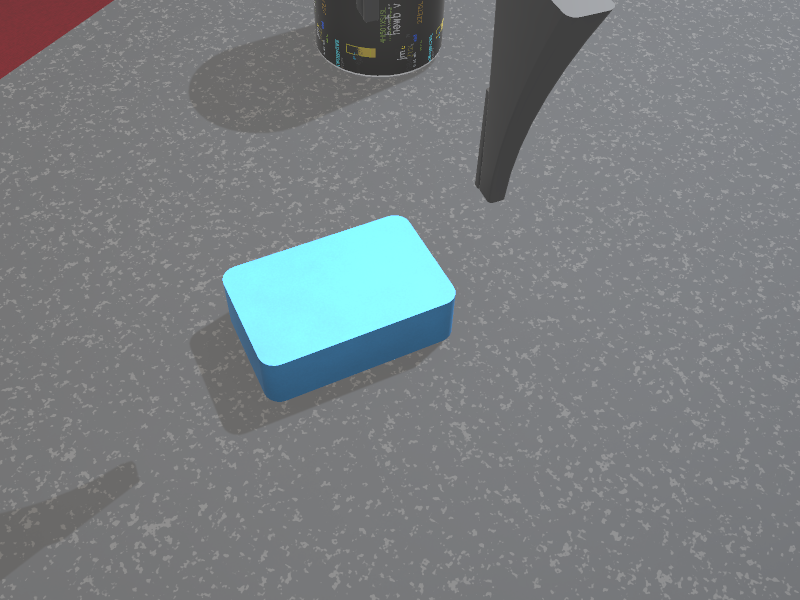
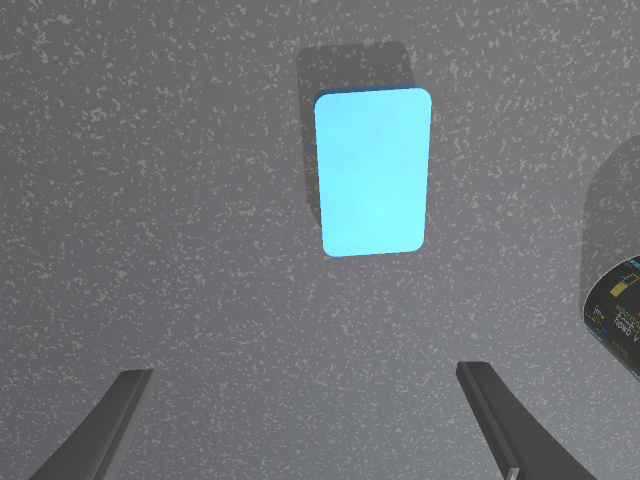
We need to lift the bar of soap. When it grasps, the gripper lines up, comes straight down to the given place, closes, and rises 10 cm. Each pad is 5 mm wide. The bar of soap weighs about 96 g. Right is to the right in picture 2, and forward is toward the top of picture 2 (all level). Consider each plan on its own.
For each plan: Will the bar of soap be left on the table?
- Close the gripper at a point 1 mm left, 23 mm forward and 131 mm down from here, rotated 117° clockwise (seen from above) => Yes.
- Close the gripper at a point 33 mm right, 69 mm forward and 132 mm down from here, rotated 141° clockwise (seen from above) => Yes.
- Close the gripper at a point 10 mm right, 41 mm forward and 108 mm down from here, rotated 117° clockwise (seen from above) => Yes.
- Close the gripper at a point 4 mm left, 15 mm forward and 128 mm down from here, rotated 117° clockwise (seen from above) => Yes.
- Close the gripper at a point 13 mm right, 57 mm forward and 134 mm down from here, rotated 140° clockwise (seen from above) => Yes.
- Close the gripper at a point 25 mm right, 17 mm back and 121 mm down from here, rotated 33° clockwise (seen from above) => Yes.
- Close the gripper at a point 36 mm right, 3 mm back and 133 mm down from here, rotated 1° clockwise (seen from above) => No.
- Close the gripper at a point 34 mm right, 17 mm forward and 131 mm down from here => No.
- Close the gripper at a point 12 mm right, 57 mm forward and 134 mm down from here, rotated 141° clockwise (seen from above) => Yes.
